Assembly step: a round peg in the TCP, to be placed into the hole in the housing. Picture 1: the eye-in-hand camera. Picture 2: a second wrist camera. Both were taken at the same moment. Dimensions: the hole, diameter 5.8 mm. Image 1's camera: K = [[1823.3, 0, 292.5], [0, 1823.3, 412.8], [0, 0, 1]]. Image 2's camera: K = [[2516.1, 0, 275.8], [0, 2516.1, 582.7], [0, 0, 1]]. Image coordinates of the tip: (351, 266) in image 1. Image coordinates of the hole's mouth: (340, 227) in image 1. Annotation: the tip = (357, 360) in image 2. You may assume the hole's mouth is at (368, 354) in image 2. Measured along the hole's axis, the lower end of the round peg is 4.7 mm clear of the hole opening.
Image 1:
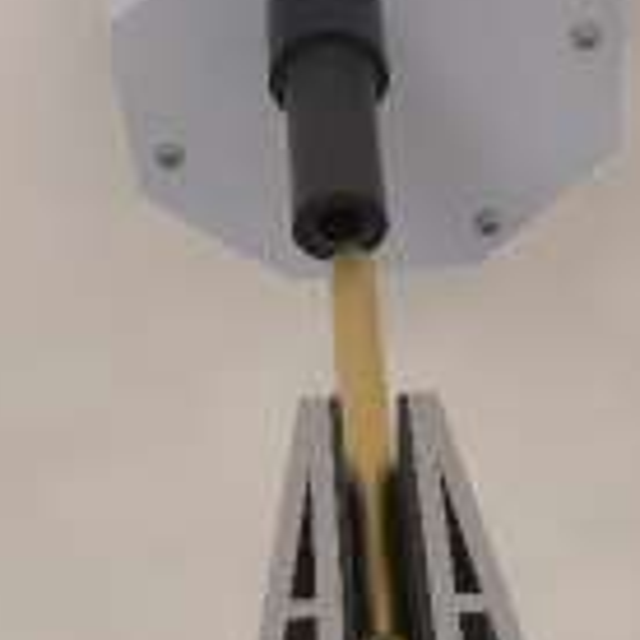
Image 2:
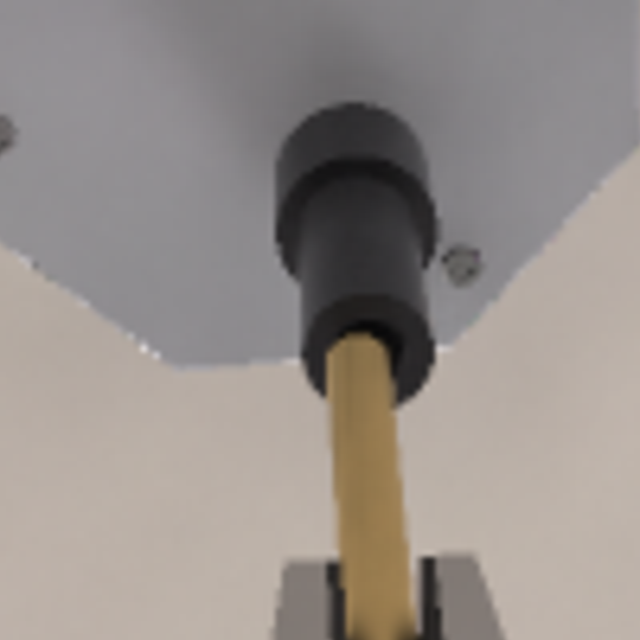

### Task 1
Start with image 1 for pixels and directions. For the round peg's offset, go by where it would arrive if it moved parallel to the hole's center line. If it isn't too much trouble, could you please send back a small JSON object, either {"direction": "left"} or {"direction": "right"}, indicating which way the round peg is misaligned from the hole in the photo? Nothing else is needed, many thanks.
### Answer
{"direction": "right"}
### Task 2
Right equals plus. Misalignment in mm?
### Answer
1 mm
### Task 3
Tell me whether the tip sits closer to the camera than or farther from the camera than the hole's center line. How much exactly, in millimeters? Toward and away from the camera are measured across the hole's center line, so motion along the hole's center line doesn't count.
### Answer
farther, 2 mm
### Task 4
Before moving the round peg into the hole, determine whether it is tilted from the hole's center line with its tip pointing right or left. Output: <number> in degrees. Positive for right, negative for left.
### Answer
0
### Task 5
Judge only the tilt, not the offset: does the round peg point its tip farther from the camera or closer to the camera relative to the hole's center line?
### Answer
farther
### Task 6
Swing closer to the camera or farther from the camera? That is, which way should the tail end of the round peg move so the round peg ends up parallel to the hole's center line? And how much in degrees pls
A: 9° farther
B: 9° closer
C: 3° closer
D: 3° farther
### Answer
A
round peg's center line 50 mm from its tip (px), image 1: (376, 572)
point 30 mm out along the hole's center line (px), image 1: (354, 422)
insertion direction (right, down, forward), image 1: [-0.03, -0.75, 0.66]
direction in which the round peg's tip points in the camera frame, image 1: [-0.02, -0.64, 0.77]
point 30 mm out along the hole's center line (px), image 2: (384, 523)
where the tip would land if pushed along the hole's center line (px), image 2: (355, 336)
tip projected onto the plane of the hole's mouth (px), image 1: (349, 237)
